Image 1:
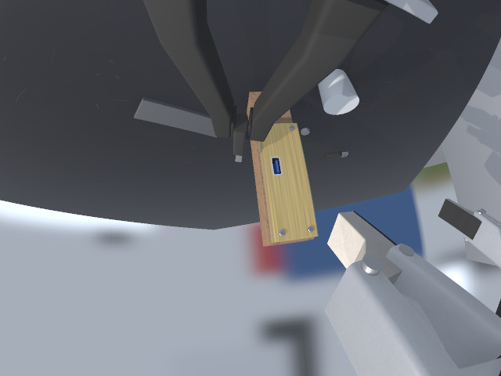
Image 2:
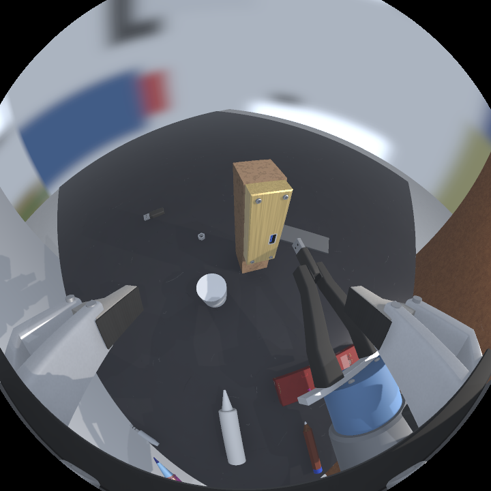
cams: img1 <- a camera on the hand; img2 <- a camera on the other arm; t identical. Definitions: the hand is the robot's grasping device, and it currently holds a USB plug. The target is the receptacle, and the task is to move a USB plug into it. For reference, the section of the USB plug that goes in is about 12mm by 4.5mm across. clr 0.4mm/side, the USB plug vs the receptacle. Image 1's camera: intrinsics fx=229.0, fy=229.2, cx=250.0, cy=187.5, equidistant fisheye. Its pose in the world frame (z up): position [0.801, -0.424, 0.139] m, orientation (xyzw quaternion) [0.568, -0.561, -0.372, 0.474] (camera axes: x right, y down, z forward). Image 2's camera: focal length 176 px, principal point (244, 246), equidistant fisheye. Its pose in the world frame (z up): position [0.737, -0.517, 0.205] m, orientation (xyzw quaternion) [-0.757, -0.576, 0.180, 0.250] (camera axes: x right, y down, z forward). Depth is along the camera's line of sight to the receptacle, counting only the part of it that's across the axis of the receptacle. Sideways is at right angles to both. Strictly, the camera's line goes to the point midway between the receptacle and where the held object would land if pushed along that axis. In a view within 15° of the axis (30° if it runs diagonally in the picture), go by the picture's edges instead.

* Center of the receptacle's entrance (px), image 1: (276, 165)
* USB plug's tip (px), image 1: (239, 154)
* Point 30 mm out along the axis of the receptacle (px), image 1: (286, 147)
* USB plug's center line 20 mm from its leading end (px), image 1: (240, 140)
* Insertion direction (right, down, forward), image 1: [-0.09, 0.28, 0.95]
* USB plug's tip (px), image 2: (295, 241)
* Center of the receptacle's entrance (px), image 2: (272, 239)
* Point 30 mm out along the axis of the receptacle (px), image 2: (285, 266)
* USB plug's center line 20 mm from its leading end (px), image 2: (304, 258)
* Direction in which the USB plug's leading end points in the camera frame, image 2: [-0.29, -0.80, 0.53]
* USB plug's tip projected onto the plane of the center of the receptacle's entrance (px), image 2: (295, 240)
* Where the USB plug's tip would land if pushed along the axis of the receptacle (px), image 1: (239, 155)
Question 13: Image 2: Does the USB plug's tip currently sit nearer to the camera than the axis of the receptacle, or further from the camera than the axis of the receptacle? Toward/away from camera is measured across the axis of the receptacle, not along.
Further
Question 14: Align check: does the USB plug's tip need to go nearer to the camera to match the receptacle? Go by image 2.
Yes
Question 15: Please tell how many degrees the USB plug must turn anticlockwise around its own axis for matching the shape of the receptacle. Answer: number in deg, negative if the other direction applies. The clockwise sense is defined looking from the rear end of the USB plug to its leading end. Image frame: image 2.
11.0
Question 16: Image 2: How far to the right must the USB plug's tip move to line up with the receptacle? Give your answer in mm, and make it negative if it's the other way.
-18.8
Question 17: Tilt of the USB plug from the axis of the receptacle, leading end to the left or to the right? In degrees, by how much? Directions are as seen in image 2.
0.1° left
